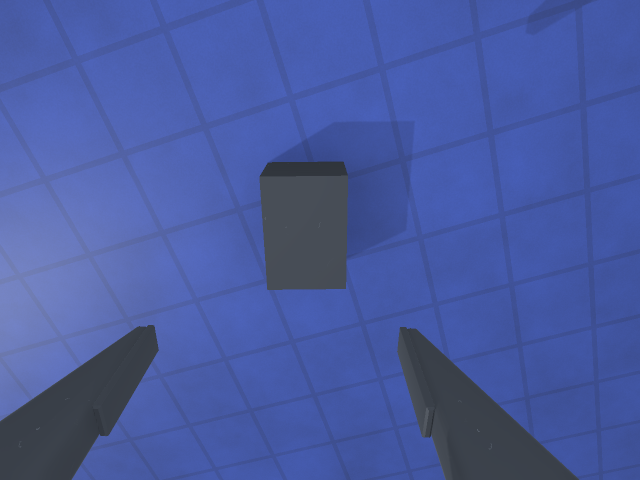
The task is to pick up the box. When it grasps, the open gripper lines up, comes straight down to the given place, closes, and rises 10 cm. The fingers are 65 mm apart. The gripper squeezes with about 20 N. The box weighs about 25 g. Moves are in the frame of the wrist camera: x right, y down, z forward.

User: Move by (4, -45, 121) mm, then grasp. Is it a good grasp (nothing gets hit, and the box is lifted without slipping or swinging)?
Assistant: Yes.
